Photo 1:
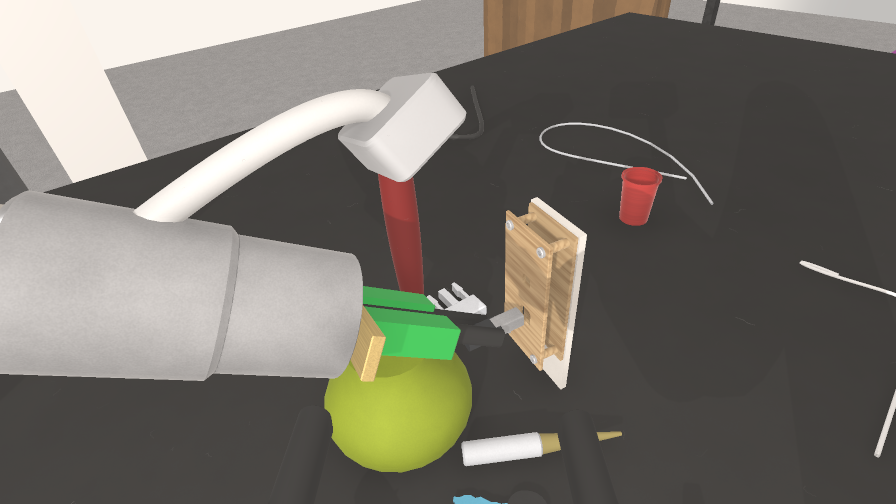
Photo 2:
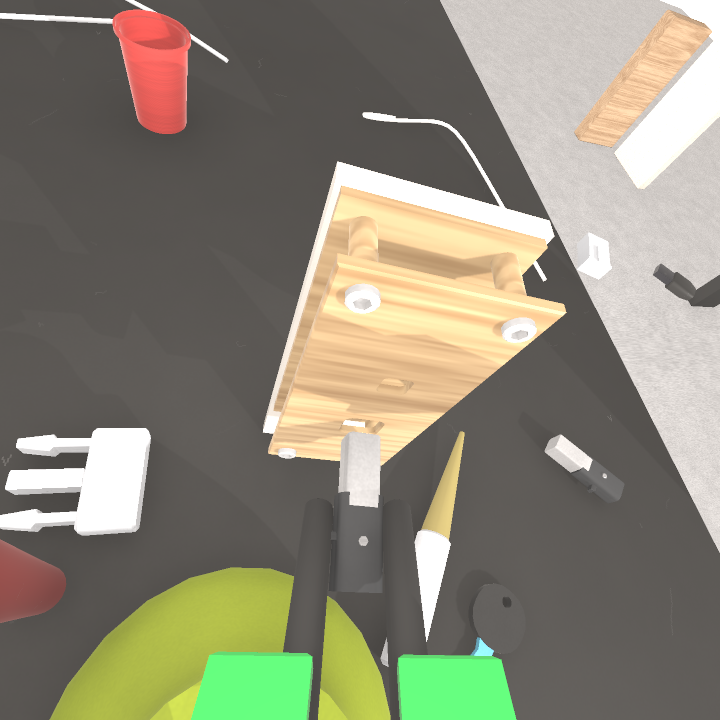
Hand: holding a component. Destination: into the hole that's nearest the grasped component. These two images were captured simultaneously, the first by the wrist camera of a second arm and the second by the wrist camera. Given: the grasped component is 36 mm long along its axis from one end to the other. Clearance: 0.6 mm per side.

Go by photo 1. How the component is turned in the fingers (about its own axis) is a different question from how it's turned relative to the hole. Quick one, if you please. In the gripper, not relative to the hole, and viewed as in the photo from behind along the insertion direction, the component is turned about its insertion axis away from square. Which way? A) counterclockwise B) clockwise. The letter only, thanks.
B

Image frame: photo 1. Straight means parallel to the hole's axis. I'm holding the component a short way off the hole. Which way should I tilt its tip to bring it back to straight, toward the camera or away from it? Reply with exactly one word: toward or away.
away

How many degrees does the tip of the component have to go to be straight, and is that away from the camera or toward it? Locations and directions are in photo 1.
2°, away from the camera
